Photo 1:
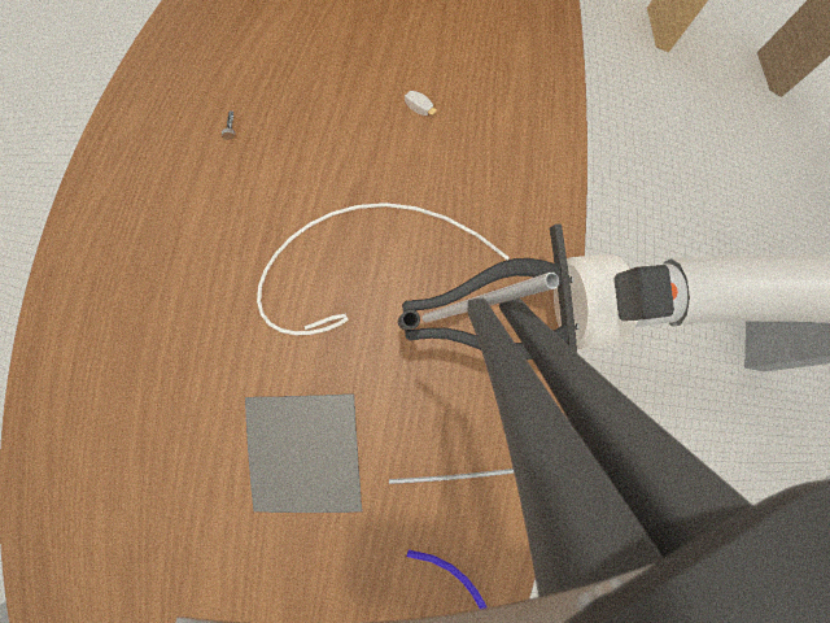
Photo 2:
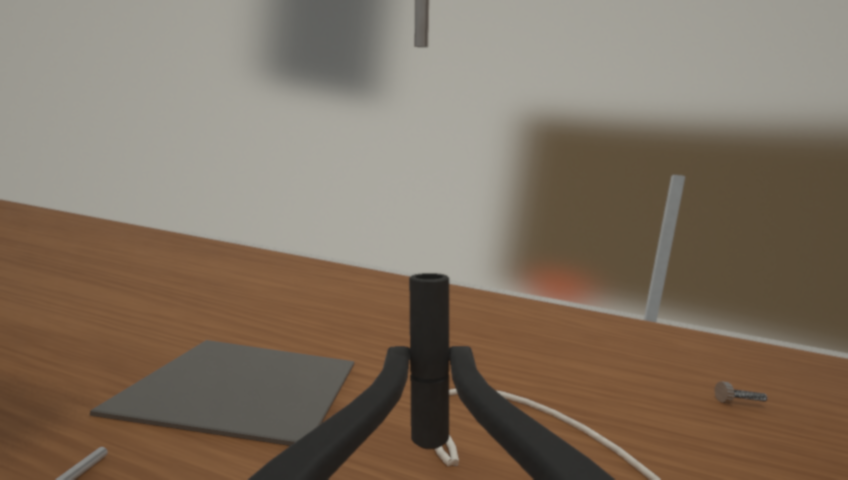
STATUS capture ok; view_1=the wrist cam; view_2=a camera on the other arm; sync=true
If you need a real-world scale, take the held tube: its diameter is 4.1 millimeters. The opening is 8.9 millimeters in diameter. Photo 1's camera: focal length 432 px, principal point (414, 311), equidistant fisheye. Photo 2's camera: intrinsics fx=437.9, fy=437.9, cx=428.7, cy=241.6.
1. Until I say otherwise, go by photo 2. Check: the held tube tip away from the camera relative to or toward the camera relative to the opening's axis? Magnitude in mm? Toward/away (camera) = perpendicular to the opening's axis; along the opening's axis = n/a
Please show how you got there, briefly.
Tip at (421, 46), opening at (429, 276)
Gap along the axis ≈ 68.1 mm
Pushed straight in, it lands at (422, 278)
Its miss has a component of 2.0 px toward the camera
Scale that way ≈ 0.66 px/mm
Offset = 2.0 / 0.66 = 3.0 mm
Answer: 3.0 mm toward
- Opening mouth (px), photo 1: (410, 319)
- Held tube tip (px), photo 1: (426, 317)
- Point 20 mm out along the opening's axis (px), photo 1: (412, 318)
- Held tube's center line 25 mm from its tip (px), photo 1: (443, 312)
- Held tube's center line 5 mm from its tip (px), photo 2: (421, 27)
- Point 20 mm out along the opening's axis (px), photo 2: (428, 213)
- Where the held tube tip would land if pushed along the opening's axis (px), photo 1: (415, 322)

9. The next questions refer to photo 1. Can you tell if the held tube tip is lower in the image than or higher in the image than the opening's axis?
Lower

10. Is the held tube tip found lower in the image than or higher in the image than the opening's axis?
Lower
